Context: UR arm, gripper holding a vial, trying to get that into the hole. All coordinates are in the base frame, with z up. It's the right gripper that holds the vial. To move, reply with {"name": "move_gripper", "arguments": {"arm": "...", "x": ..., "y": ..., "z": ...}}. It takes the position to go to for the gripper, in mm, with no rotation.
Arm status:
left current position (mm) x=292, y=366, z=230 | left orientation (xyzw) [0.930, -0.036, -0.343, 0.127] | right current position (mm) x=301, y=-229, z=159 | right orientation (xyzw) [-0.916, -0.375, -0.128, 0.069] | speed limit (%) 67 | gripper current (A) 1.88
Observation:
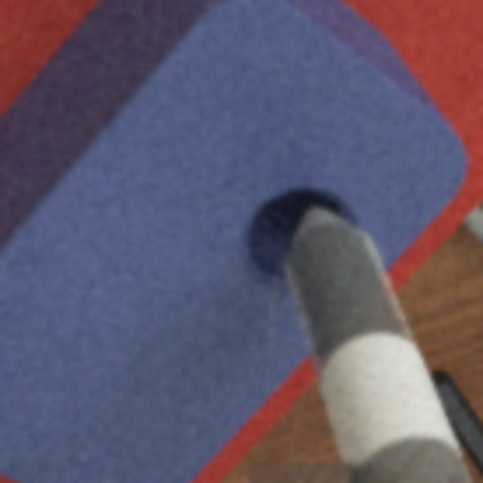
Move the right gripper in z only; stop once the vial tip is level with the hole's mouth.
{"name": "move_gripper", "arguments": {"arm": "right", "x": 301, "y": -229, "z": 159}}
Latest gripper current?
1.88 A
